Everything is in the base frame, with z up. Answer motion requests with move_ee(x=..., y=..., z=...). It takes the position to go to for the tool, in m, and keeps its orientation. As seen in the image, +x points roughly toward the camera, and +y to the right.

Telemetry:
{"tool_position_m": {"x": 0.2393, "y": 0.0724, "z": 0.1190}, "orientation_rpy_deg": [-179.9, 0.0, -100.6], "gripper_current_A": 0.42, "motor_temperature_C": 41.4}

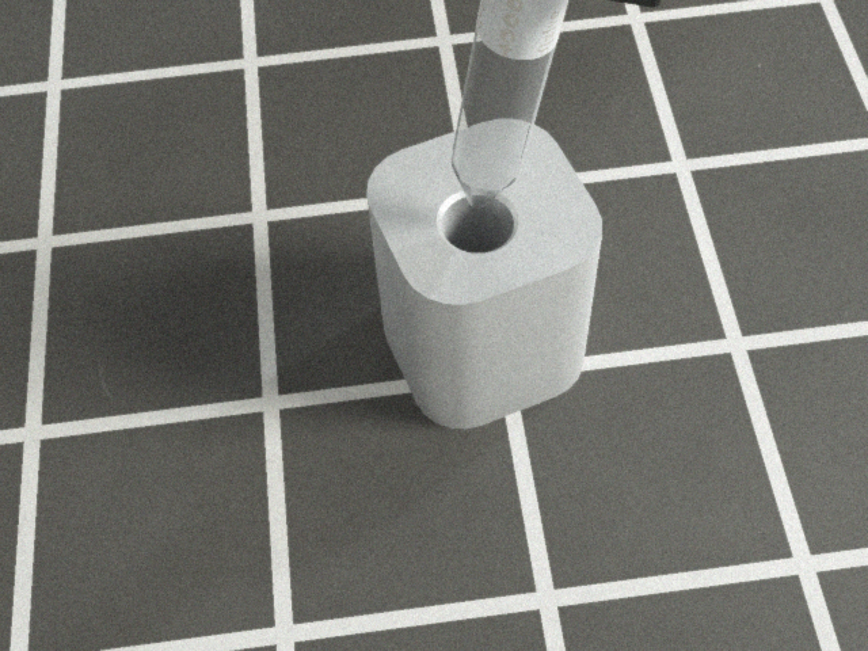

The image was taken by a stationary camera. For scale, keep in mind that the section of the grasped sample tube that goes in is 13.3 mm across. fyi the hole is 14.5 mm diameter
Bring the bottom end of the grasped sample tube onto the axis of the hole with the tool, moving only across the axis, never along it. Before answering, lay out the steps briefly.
Now at {"x": 0.2393, "y": 0.0724, "z": 0.1190}
Move by {"x": -0.0002, "y": 0.0001, "z": 0.0000}
x: 0.2393 - 0.0002 = 0.2391
y: 0.0724 + 0.0001 = 0.0725
z: 0.1190 + 0.0000 = 0.1190
So: move_ee(x=0.2391, y=0.0725, z=0.1190)
